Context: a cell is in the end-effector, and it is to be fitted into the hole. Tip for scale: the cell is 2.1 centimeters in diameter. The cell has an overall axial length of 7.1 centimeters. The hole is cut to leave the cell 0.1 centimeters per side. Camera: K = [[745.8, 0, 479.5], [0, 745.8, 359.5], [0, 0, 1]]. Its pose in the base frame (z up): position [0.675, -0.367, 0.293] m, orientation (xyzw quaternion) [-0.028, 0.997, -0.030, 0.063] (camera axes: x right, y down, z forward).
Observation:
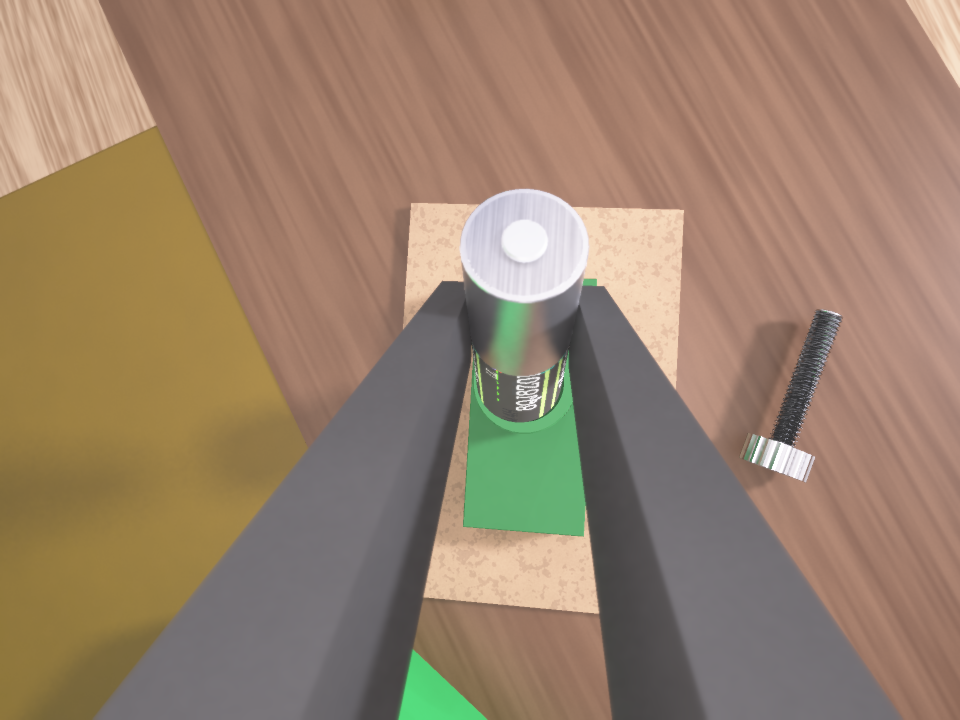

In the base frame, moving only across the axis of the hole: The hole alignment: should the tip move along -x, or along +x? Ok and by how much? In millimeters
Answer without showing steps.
+x, 0.7 mm
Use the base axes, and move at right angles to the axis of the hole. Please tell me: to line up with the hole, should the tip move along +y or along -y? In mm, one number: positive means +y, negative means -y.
-1.0
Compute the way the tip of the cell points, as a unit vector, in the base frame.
[0.06, 0.29, -0.95]
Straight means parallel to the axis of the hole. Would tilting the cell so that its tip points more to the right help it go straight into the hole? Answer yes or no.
yes
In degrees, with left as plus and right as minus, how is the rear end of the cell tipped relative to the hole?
-5°
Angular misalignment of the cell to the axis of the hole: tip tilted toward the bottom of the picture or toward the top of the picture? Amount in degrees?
down, 17°
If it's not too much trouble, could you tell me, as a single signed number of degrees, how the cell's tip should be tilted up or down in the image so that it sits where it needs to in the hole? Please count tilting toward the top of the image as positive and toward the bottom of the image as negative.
+17°
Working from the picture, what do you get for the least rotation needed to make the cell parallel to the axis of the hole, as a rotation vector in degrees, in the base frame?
[-17, 4, 0]
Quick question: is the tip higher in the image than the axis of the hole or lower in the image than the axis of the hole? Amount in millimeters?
lower, 1.1 mm
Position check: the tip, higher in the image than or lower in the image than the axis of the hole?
lower
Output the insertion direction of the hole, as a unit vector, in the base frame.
[0.00, 0.00, -1.00]
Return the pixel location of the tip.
(518, 382)
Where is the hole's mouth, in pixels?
(523, 381)
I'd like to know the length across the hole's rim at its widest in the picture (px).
80 px
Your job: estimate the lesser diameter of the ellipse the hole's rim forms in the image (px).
79 px
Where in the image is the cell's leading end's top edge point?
(518, 343)
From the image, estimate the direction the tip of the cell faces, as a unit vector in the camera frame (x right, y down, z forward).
[0.04, 0.35, 0.94]
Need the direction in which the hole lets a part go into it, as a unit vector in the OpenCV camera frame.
[0.12, 0.06, 0.99]
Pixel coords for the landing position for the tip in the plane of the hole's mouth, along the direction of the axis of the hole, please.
(525, 385)
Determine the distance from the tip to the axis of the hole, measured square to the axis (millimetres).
1.2 mm
